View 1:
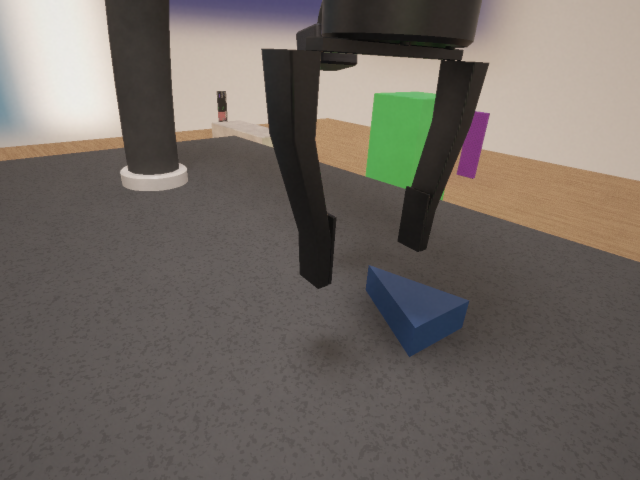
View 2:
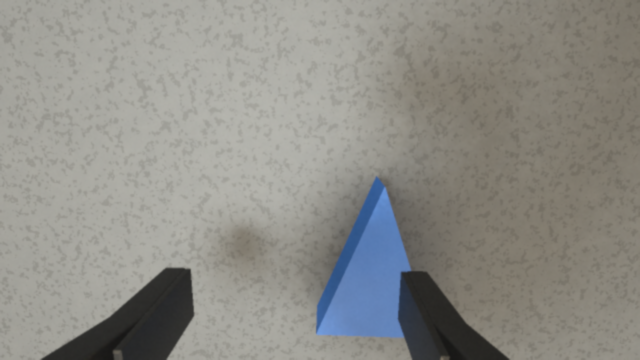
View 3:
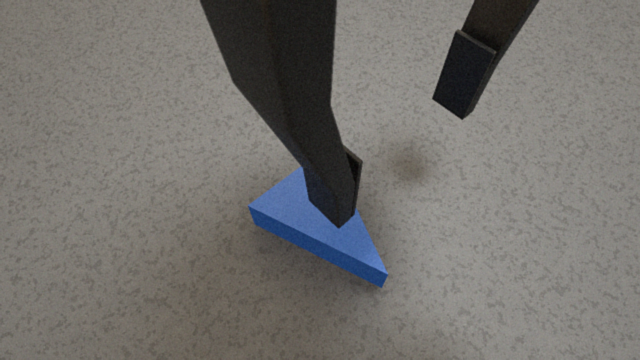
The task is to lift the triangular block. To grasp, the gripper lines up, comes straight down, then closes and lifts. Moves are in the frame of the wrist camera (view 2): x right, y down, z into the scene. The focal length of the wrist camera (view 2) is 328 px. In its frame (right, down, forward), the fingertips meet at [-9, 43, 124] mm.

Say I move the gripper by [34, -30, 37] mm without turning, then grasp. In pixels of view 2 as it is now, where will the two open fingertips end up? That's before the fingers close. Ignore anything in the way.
[291, 205] and [449, 207]

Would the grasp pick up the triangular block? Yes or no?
Yes

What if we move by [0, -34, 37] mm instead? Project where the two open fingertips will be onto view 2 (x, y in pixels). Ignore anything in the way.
[222, 198] and [380, 200]
